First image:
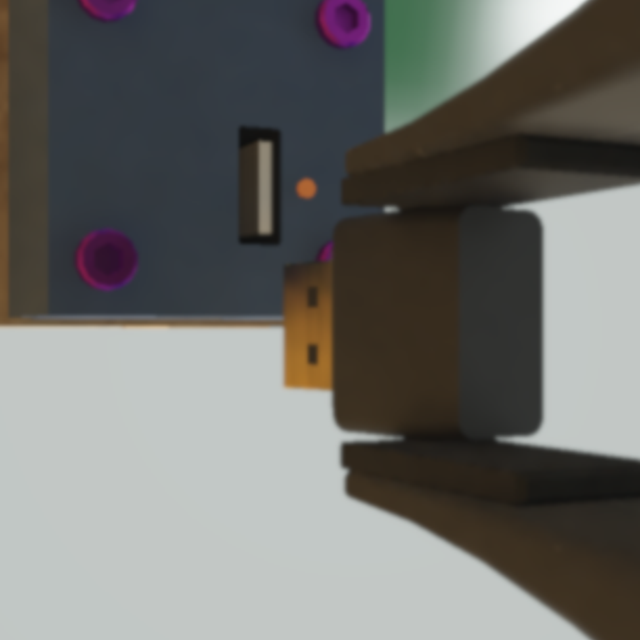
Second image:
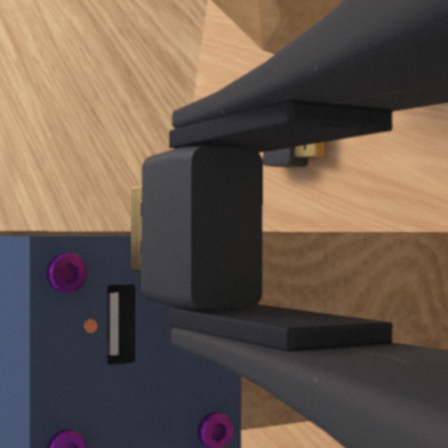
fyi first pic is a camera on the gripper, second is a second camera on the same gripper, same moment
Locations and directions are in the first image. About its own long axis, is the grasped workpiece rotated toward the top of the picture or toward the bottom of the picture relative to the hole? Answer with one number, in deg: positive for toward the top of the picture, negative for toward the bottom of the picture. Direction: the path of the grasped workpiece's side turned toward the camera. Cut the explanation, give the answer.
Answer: 0
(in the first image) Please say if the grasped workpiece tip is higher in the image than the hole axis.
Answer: No
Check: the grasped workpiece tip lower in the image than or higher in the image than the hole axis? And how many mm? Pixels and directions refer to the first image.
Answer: Lower, 15 mm
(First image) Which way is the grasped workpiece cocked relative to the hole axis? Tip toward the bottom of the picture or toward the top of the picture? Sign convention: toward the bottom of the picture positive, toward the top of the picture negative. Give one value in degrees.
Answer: -1
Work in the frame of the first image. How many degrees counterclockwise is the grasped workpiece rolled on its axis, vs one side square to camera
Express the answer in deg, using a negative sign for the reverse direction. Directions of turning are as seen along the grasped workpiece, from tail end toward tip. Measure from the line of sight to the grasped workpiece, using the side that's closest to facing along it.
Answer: -1
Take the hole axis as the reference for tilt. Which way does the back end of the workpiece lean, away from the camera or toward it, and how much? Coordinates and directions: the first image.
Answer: Away from the camera, 8 degrees.
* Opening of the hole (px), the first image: (259, 186)
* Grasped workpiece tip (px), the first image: (301, 326)
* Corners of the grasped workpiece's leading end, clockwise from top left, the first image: (281, 264), (320, 265), (320, 387), (281, 388)
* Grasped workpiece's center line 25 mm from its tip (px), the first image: (464, 323)
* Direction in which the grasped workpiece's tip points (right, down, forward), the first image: [-0.56, 0.01, 0.83]
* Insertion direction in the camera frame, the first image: [-0.44, 0.00, 0.90]
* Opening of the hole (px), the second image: (121, 324)
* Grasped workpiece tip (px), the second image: (145, 228)
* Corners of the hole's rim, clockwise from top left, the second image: (107, 284), (135, 284), (135, 362), (107, 365)
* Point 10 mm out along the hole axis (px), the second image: (149, 330)
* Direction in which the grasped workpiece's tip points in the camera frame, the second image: [-0.34, 0.00, 0.94]
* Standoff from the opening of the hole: 10 mm
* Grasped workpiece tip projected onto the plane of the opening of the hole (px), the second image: (118, 229)
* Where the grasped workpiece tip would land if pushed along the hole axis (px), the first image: (264, 326)
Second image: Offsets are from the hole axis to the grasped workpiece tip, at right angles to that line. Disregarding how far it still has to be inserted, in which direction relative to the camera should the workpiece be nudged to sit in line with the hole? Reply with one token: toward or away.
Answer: away
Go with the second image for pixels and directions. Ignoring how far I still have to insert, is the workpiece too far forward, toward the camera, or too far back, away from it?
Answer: It's too far forward.
